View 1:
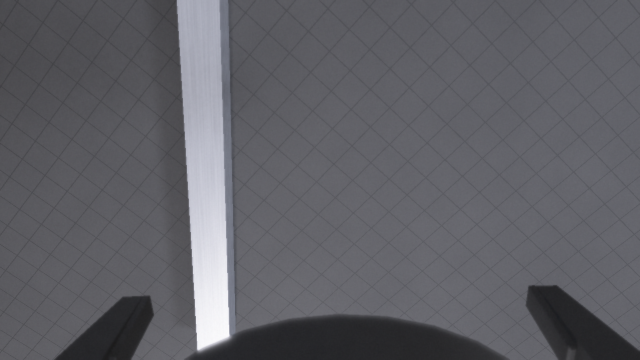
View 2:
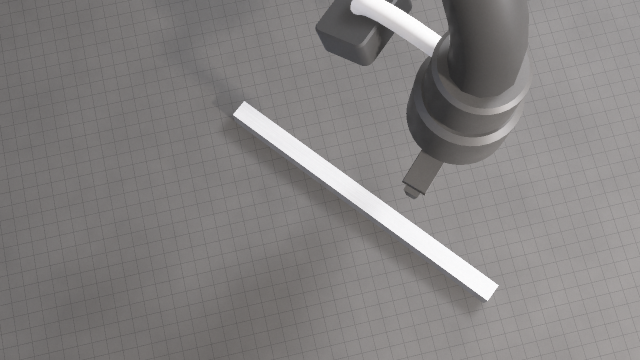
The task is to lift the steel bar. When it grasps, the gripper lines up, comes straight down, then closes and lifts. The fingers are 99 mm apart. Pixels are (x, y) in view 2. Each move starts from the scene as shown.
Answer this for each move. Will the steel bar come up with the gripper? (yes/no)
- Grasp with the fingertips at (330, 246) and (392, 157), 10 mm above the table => yes
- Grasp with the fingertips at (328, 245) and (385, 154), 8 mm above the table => yes
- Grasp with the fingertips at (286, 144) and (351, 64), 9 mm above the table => no
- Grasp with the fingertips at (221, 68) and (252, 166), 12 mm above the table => no
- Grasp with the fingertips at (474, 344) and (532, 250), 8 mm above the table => no
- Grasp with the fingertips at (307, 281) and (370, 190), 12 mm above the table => yes
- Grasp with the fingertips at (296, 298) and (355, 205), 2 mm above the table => no
